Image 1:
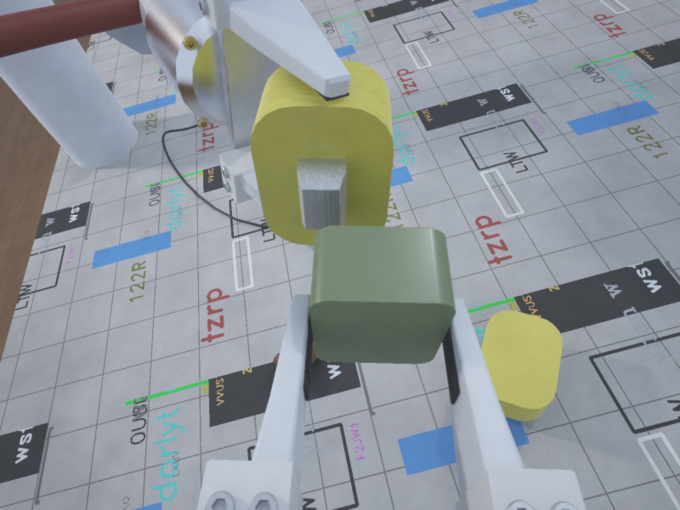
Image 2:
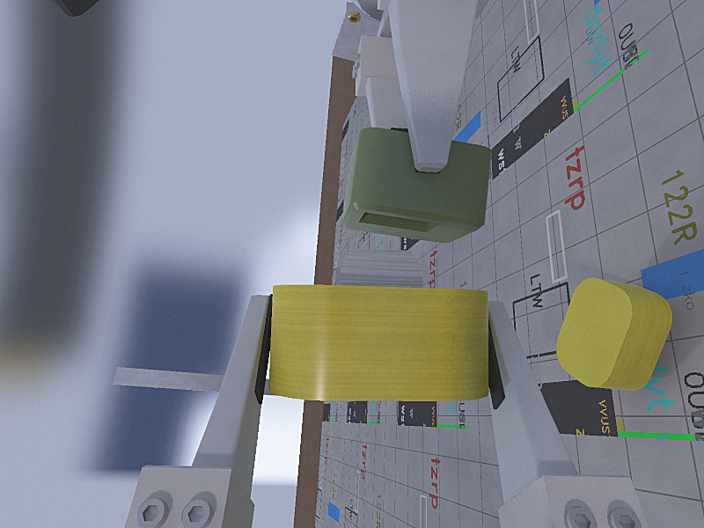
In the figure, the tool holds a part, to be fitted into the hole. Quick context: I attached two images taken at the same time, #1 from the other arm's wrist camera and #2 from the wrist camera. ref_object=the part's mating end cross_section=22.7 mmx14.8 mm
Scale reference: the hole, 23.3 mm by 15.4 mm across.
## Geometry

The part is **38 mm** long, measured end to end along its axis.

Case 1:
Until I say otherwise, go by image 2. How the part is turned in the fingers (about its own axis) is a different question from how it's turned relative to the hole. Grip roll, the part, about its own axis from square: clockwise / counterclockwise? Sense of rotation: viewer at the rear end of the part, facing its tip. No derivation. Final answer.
clockwise
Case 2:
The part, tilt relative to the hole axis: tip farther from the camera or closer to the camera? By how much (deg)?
1.4 degrees closer
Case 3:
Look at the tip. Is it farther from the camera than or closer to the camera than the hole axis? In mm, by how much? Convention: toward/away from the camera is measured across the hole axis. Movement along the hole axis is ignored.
12.7 mm closer
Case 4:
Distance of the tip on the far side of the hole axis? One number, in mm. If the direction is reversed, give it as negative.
-12.7
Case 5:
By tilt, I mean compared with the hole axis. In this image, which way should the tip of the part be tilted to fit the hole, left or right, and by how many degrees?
Right, 5.9 degrees
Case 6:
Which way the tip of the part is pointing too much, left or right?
It points too much to the left.
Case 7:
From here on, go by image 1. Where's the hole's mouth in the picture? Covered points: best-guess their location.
[358, 255]
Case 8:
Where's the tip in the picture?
[321, 210]
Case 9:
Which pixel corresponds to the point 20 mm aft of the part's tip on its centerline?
[325, 169]
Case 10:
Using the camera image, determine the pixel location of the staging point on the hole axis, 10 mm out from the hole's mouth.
[358, 230]
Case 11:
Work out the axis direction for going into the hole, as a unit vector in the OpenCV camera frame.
[-0.03, 0.83, -0.56]
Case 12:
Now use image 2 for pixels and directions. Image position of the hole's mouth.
[397, 222]
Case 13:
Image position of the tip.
[377, 252]
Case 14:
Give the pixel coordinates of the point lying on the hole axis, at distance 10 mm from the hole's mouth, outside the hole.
[393, 253]
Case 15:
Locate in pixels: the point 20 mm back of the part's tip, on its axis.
[376, 321]
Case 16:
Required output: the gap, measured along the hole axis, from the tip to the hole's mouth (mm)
12.0
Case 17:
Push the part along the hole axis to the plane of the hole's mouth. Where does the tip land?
[382, 211]
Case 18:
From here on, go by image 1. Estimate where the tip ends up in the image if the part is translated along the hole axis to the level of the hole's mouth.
[319, 241]
